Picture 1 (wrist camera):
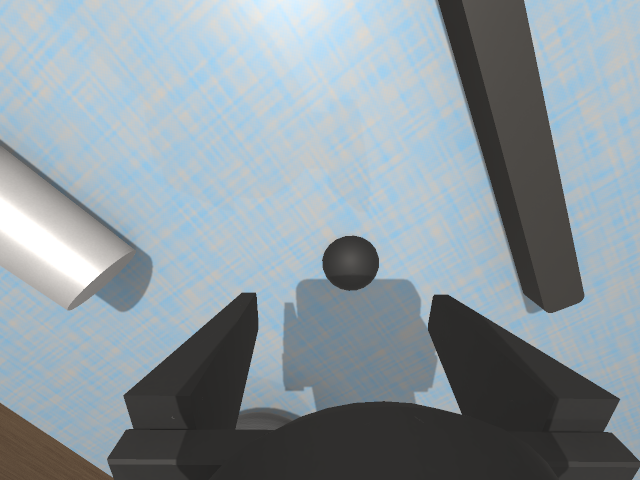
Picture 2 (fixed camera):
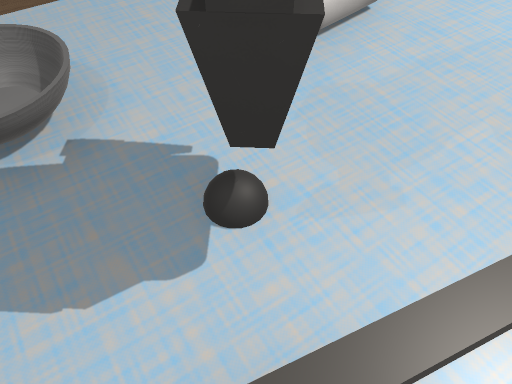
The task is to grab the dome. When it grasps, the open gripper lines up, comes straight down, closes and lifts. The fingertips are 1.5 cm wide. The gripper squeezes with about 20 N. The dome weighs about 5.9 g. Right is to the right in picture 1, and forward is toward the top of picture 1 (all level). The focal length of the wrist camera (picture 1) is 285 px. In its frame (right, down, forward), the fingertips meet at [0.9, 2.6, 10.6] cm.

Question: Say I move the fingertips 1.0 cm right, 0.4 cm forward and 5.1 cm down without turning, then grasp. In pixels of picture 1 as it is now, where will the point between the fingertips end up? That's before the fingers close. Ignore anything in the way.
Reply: [355, 249]

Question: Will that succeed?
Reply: No
